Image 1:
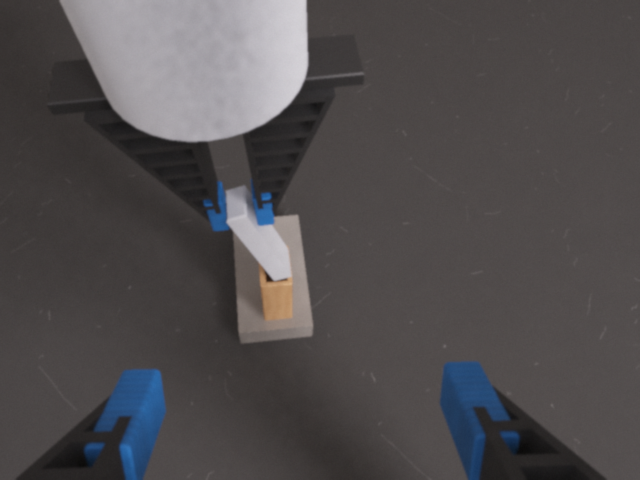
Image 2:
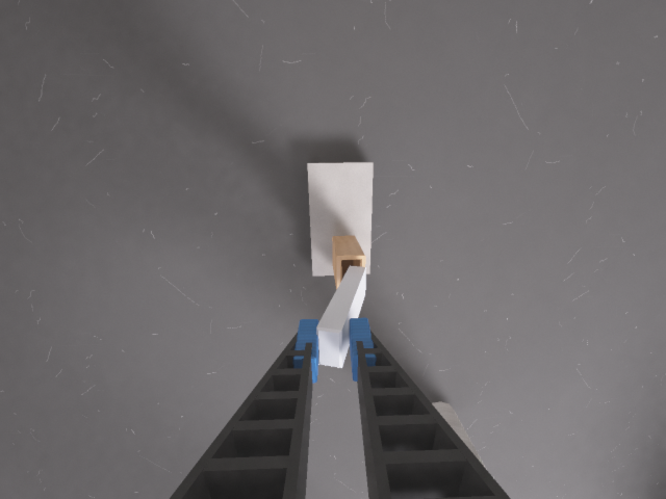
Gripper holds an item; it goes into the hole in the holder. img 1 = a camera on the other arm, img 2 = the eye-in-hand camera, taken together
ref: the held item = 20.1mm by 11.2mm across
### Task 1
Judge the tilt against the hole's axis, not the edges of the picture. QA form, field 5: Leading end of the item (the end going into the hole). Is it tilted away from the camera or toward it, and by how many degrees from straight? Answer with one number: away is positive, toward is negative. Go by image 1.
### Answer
2°
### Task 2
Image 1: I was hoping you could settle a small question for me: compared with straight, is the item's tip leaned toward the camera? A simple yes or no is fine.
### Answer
No
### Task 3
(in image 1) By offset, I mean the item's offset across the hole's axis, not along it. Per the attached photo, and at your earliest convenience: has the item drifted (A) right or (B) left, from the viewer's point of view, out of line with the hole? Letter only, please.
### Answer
A
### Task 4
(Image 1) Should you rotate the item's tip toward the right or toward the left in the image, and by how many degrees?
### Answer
Toward the left, 18°
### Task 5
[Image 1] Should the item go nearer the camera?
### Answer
No
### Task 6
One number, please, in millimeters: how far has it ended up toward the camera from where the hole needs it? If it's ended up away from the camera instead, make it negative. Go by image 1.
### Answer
+1.9 mm
